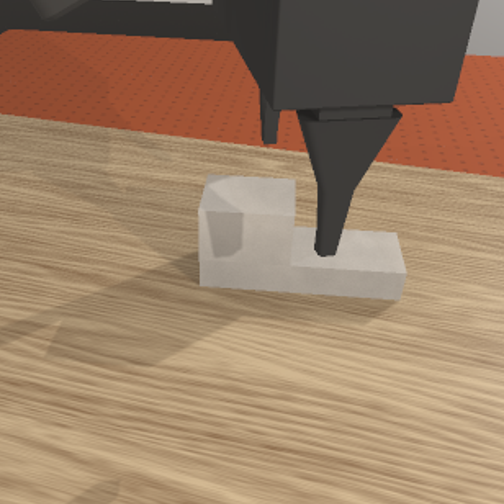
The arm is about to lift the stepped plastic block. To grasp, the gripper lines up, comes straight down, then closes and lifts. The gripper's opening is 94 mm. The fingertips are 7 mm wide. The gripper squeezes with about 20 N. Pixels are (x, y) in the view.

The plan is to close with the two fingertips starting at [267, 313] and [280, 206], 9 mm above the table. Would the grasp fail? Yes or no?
No
